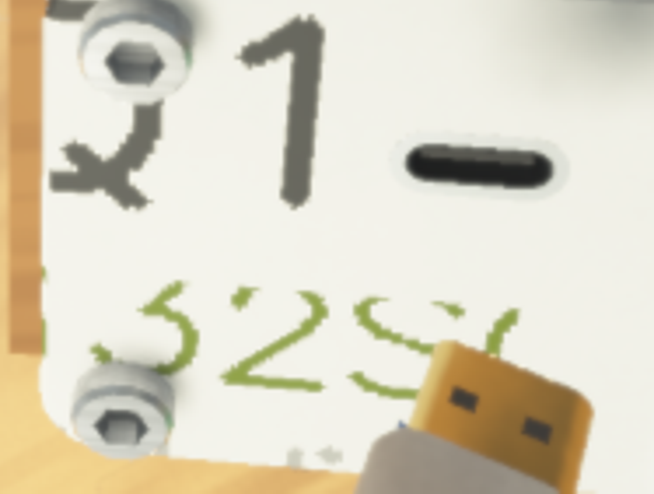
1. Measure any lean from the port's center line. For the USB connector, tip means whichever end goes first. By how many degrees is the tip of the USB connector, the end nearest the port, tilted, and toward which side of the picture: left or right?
21.3° to the right

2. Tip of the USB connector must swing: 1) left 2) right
1

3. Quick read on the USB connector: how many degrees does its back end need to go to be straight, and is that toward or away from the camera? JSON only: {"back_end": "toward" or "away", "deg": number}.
{"back_end": "away", "deg": 5.4}

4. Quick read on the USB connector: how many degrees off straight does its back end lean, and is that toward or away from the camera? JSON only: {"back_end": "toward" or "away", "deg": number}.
{"back_end": "toward", "deg": 5.4}

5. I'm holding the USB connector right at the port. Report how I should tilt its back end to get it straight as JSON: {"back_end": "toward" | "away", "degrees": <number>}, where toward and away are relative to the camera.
{"back_end": "away", "degrees": 5.4}
